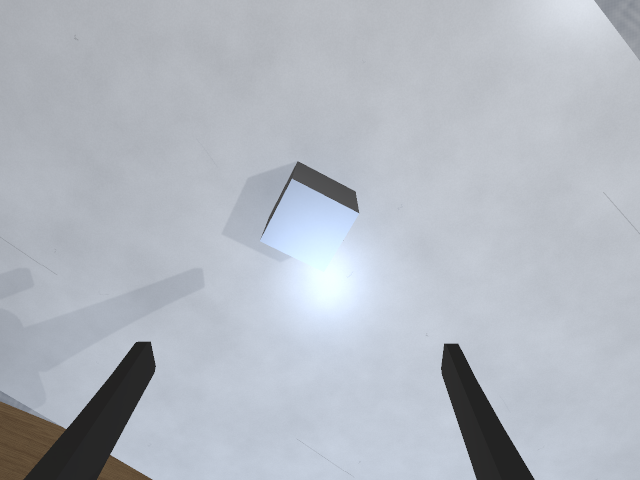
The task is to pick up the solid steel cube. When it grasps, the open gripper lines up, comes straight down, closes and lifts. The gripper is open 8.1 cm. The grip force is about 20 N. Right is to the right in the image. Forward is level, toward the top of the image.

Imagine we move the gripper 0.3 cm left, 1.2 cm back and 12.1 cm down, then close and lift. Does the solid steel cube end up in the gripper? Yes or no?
Yes

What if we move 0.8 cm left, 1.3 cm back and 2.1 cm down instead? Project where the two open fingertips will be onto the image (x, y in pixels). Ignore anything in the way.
(158, 345) and (397, 346)
